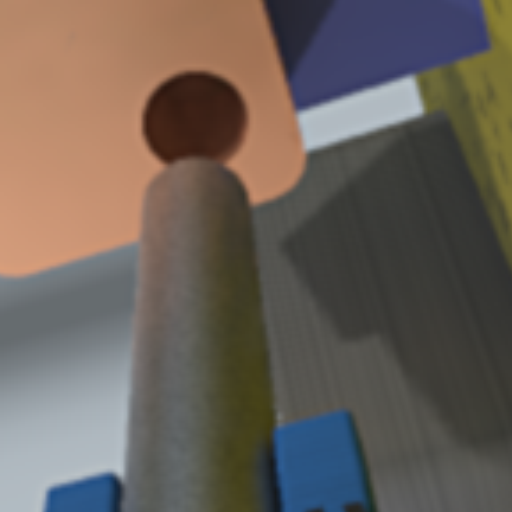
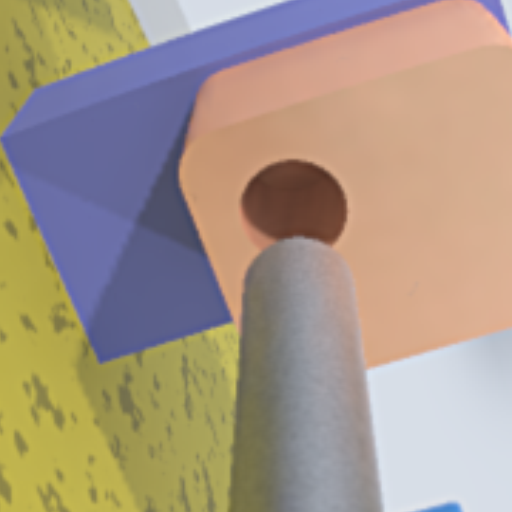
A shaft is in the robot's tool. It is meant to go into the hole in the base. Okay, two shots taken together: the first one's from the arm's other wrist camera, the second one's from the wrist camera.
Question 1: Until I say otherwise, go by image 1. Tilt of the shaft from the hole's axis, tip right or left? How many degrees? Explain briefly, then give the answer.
Tip at (195, 209)
50 mm back along its center line: (200, 364)
If it were straight, that would be at (200, 364)
The difference has a component of 0.4 px left
At about 7.65 px/mm, that's 0.4 / 7.65 = 0.1 mm
Its rear end leans asin(0.1 / 50) = 0° that way
Answer: 0°
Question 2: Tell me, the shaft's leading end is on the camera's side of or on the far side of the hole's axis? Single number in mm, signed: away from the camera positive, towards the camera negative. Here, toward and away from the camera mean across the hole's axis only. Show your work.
Image 1: tip at (195, 209), hole at (195, 123)
Image 2: tip at (298, 289), hole at (293, 211)
Let g be the gap along the axis, d the offset away from image 1's camera, and s the offset to the right in image 1
s ≈ -0.4 mm
In image 1 it looks 14.1 mm out along the axis: 0.34 g + 0.94 d = 14.1
In image 2 it looks 12.8 mm out along the axis: 0.34 g - 0.94 d + 0.01 s = 12.8
Solving: g = 39.6 mm, d = 0.7 mm
Answer: 0.7
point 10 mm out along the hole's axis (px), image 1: (195, 141)
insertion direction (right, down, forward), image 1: [0.06, -0.51, 0.86]
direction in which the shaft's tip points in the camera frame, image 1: [0.06, -0.51, 0.86]
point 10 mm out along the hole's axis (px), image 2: (294, 229)
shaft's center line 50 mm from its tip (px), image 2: (304, 447)
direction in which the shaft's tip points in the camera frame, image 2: [0.06, -0.51, 0.86]
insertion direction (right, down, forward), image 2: [0.06, -0.51, 0.86]
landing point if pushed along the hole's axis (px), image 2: (295, 207)
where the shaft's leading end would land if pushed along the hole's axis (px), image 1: (193, 126)
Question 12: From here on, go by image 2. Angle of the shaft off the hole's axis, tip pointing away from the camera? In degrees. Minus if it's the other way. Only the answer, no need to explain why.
0
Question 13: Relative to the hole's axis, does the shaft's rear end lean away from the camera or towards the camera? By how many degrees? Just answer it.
0°
